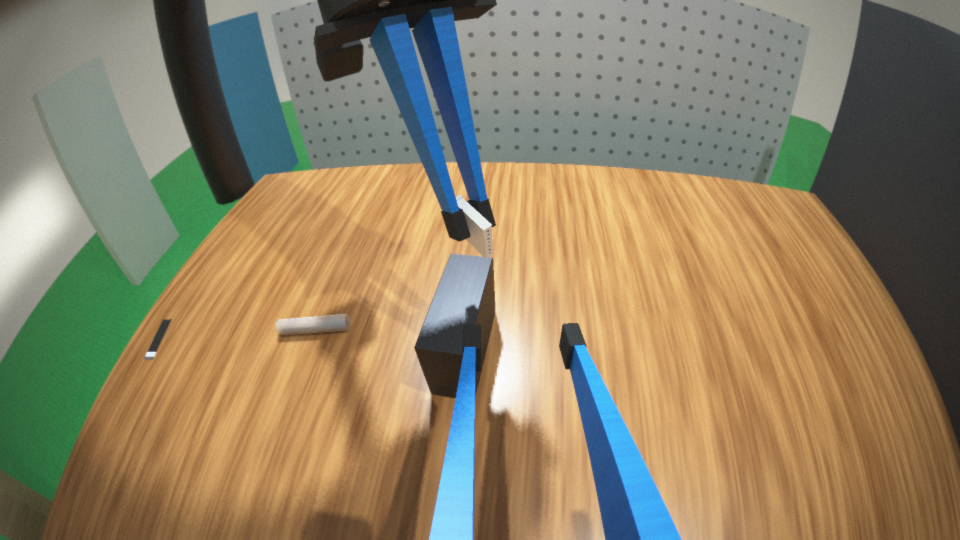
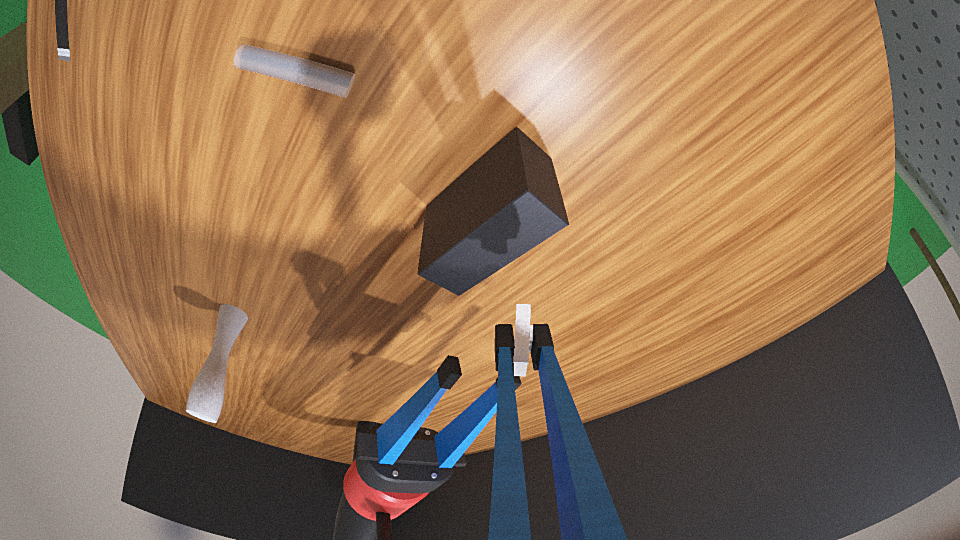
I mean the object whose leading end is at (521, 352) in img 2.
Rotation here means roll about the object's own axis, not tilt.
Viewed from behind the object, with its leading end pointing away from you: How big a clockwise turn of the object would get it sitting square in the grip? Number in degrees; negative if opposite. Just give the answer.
-5
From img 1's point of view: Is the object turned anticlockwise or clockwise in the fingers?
anticlockwise
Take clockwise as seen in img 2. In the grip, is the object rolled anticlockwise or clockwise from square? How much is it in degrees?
clockwise, 5 degrees
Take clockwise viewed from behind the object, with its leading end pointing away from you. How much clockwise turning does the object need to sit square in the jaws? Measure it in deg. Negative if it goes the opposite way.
-5
